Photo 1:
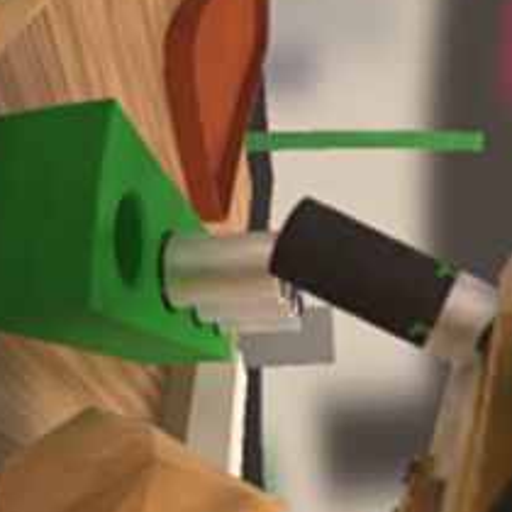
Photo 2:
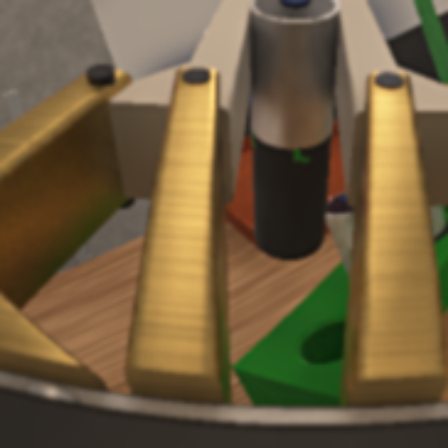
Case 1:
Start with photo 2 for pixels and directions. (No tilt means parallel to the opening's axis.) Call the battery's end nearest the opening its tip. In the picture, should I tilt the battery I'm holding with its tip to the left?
No
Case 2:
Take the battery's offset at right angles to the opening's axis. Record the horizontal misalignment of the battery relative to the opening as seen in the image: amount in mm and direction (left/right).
0.9 mm right
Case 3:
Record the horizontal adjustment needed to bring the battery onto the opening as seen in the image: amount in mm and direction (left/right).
0.9 mm left
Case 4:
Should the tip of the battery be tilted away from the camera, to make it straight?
No
